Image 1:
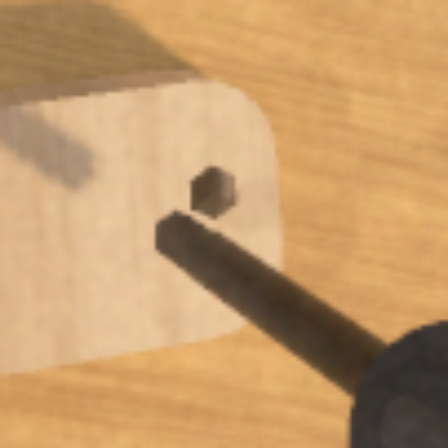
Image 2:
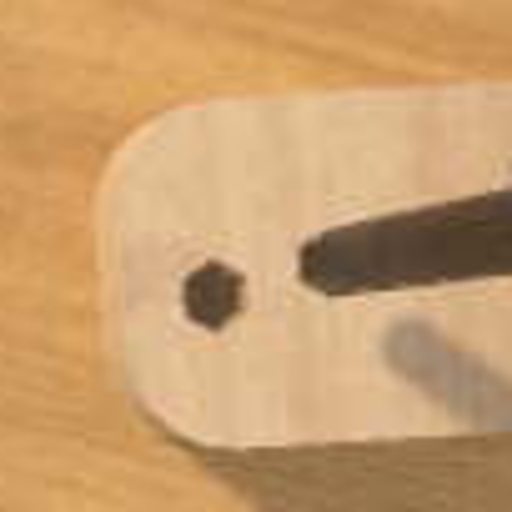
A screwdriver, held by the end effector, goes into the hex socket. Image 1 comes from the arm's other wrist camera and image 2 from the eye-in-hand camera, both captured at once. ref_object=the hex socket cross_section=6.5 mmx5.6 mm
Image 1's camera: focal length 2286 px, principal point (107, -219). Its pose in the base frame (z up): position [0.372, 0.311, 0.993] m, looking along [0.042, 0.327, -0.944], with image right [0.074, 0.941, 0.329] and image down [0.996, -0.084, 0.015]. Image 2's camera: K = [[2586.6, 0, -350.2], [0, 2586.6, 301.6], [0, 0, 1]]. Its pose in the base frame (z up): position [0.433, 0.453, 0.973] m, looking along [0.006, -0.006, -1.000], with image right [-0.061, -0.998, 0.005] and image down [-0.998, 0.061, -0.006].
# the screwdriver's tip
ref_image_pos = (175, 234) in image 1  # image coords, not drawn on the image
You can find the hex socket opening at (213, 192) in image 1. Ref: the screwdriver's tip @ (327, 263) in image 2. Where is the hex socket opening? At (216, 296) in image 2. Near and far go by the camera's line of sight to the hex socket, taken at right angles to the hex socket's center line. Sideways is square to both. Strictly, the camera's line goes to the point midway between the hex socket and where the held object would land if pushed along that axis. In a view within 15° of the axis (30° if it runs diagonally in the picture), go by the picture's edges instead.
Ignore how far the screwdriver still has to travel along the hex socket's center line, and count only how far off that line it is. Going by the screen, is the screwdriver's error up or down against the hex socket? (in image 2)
The error is up on the screen.
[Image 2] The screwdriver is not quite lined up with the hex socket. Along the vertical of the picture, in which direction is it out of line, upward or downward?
Upward
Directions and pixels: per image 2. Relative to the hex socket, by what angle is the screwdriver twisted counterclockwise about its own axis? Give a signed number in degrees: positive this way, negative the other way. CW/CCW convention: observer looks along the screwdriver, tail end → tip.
-4
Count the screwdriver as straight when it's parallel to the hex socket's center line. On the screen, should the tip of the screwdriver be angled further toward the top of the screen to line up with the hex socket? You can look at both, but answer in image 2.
Yes
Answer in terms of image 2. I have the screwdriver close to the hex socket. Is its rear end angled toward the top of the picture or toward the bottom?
Top
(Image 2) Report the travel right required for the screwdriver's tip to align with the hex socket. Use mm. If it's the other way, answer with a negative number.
-7.5
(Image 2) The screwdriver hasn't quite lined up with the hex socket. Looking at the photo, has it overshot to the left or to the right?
It has overshot to the right.
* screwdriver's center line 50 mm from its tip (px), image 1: (361, 364)
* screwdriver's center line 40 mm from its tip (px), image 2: (500, 233)
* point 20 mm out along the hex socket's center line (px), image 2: (274, 294)
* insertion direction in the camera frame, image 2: [-0.01, 0.01, 1.00]
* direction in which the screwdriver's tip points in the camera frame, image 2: [-0.03, 0.04, 1.00]
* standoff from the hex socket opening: 7.4 mm
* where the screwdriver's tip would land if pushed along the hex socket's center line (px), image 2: (304, 265)
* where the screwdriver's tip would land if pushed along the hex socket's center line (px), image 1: (152, 220)
